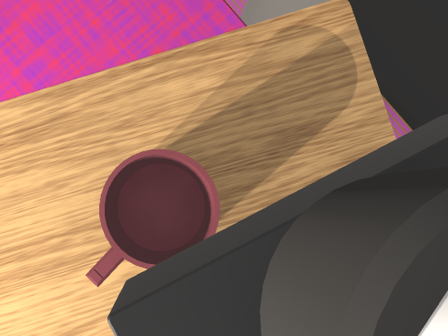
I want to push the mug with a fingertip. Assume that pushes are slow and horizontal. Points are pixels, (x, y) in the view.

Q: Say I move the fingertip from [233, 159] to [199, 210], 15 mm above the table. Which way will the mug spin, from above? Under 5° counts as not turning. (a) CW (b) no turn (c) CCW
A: a
